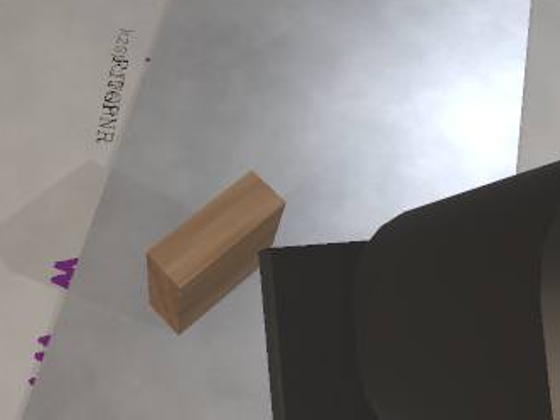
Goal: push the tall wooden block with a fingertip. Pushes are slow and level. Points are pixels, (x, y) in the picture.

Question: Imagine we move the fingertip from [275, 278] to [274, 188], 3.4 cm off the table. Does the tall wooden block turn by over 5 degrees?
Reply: Yes
